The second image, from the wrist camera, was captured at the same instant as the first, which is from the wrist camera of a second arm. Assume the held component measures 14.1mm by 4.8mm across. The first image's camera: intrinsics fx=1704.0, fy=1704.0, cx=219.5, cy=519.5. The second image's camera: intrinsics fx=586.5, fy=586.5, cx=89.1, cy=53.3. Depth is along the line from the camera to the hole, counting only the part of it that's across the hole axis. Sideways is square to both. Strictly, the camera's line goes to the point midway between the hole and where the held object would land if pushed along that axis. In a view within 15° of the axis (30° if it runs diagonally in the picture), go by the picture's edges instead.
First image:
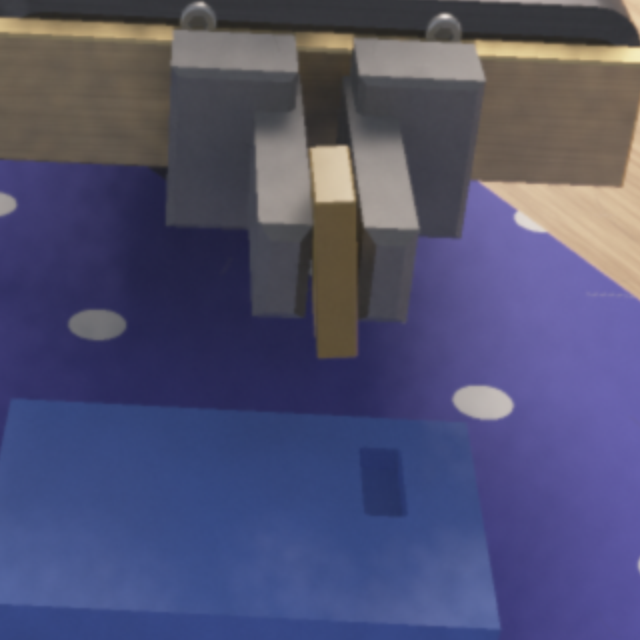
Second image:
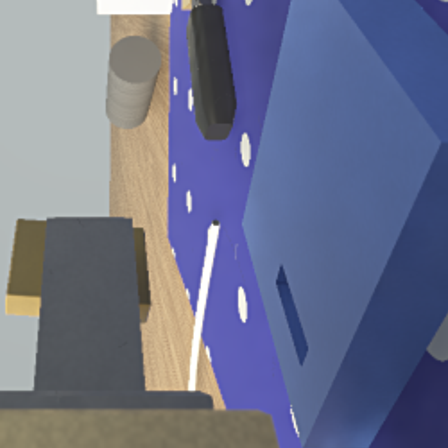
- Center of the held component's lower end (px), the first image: (333, 327)
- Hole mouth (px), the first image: (382, 481)
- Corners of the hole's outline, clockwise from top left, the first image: (358, 447), (400, 449), (408, 517), (364, 515)
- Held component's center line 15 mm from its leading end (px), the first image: (332, 218)
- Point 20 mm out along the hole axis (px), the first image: (400, 353)
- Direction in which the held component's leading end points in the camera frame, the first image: [0.05, 0.78, 0.62]
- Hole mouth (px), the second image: (290, 312)
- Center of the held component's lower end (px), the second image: (145, 273)
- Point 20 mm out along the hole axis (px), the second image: (167, 312)
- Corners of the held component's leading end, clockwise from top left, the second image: (144, 227), (151, 305), (146, 324), (140, 246)
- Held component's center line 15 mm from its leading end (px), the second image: (49, 266)
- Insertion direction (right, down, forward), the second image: [1.00, 0.00, 0.00]
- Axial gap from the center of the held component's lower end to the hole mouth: 24.0 mm
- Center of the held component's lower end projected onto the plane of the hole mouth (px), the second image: (299, 273)
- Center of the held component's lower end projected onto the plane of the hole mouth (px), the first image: (317, 483)

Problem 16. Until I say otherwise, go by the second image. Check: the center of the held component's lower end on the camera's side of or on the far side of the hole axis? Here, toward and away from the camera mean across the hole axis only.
Camera's side

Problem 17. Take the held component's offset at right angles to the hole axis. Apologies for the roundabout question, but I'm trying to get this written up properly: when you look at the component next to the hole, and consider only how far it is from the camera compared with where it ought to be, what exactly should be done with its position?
Move it farther from the camera

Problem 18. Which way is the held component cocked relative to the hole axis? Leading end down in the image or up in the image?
Down

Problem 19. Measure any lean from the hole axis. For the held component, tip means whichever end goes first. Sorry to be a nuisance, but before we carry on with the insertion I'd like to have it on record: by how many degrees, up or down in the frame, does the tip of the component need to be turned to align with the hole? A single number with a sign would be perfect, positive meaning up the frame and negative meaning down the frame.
+4°

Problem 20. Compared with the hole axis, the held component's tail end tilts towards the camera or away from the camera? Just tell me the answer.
Towards

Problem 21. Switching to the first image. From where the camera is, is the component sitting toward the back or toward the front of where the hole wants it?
front

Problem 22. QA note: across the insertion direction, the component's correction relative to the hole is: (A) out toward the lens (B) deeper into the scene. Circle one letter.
B
